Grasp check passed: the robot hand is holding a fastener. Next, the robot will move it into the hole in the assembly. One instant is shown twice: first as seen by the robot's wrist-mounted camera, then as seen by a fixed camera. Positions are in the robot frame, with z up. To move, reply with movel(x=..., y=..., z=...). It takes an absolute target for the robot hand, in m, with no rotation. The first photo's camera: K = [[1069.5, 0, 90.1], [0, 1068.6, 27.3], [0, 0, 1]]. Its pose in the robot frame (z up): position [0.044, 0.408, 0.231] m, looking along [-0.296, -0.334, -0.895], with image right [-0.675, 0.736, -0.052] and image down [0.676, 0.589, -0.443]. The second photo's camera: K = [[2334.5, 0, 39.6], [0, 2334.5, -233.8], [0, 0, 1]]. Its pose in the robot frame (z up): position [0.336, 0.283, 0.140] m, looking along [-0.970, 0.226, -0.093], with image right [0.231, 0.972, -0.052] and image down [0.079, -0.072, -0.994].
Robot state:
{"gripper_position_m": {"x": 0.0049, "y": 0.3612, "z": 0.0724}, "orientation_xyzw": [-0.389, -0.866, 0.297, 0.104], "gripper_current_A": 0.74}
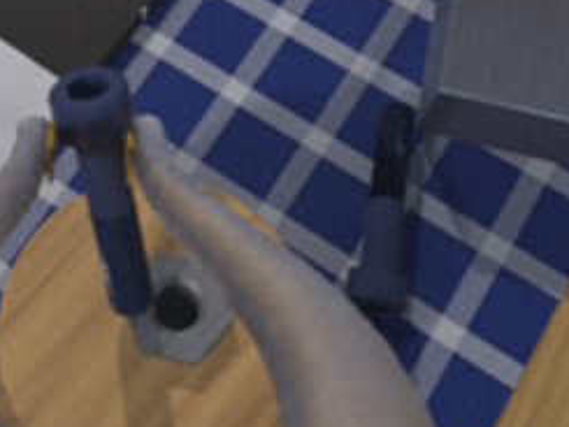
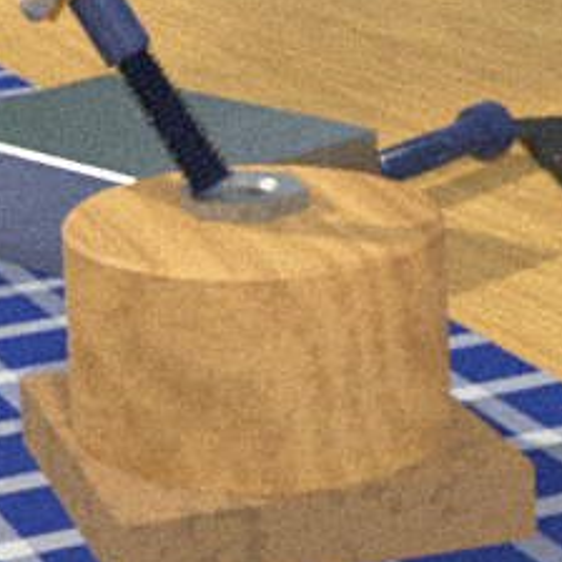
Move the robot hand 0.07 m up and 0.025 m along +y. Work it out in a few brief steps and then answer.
Now at {"x": 0.0049, "y": 0.3612, "z": 0.0724}
Move by {"x": 0.0000, "y": 0.0250, "z": 0.0700}
x: 0.0049 + 0.0000 = 0.0049
y: 0.3612 + 0.0250 = 0.3862
z: 0.0724 + 0.0700 = 0.1424
Answer: movel(x=0.0049, y=0.3862, z=0.1424)
